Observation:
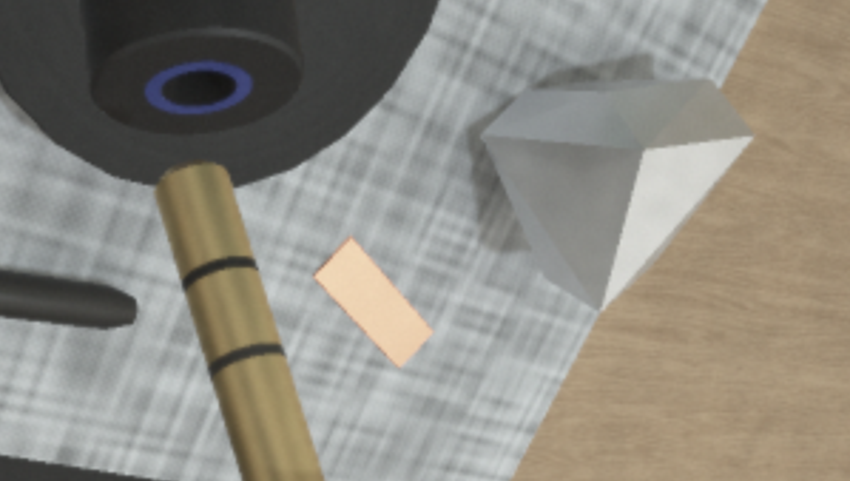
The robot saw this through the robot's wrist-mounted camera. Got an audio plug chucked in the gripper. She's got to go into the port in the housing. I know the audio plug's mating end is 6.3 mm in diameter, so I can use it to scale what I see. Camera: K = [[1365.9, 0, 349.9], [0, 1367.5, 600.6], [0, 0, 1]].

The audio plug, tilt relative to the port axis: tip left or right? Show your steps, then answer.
Tip at (187, 173)
20 mm back along its center line: (258, 399)
If it were straight, that would be at (218, 410)
The difference has a component of 41.3 px right
At about 12.4 px/mm, that's 41.3 / 12.4 = 3.3 mm
Its rear end leans asin(3.3 / 20) = 9° that way, so its tip points left
So: left

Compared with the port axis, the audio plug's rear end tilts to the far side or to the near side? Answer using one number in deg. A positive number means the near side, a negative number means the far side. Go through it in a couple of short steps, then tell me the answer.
If it were straight, the audio plug would be seen about 67° from end-on
It's seen about 65° from end-on
Its rear end leans 67 - 65 = 2° to the near side, so its tip points to the far side
So: 2

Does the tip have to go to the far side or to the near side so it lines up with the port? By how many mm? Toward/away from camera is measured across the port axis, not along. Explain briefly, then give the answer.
Tip at (187, 173), port at (198, 88)
Gap along the axis ≈ 8.5 mm
Pushed straight in, it lands at (175, 75)
Its miss has a component of 15.4 px to the near side
Scale that way ≈ 5.74 px/mm
Offset = 15.4 / 5.74 = 2.7 mm
So: 2.7 mm to the far side

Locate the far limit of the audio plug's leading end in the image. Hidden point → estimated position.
(189, 185)

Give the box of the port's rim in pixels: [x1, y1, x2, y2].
[160, 69, 237, 106]

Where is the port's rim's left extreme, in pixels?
(160, 92)

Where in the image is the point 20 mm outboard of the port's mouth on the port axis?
(228, 316)

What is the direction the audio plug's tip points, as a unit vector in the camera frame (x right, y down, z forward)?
[-0.30, -0.95, 0.12]

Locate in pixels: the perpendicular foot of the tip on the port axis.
(211, 184)
